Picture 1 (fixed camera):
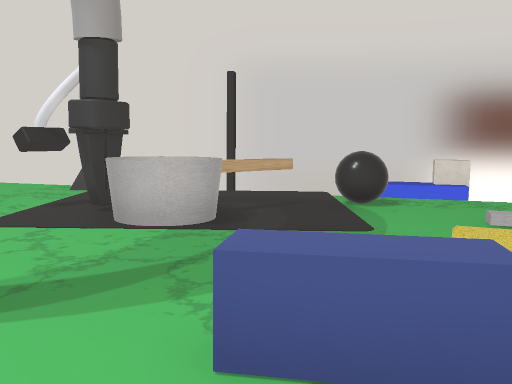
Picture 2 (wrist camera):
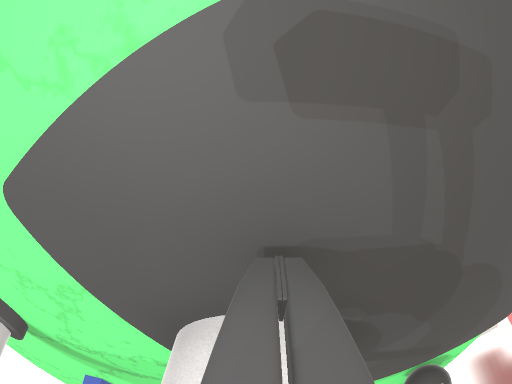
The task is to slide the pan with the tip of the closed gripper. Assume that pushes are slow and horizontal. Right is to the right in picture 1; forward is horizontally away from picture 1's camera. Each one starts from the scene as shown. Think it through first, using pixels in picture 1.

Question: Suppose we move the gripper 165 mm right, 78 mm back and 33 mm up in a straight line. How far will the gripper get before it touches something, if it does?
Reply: Path of the gripper's tip: (102, 204) to (235, 184)
Height above the table: 6 mm to 39 mm
After 33 mm, a finger hits the pan at (115, 157).
Answer: About 33 mm

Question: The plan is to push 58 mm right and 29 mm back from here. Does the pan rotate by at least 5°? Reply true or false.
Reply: Center of mass: (173, 192)
Path: (102, 204) to (144, 208)
The line of the push goes through the center of mass.
That leaves almost no lever to turn it.
Answer: false

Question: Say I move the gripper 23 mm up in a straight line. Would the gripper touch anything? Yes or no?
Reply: Path of the gripper's tip: (102, 204) to (101, 186)
Height above the table: 6 mm to 29 mm
Nothing is in the way.
Answer: No

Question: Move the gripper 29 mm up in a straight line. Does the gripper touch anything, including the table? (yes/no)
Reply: Path of the gripper's tip: (102, 204) to (101, 180)
Height above the table: 6 mm to 35 mm
Nothing is in the way.
Answer: no

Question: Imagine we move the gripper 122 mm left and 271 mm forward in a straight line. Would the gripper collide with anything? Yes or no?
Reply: Path of the gripper's tip: (102, 204) to (81, 183)
Height above the table: 6 mm to 6 mm
After 244 mm, a finger hits the pyramid at (84, 185).
Answer: Yes

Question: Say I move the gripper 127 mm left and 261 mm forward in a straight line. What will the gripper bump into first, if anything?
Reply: Path of the gripper's tip: (102, 204) to (76, 184)
Height above the table: 6 mm to 6 mm
After 246 mm, a finger hits the pyramid at (80, 185).
Answer: The pyramid
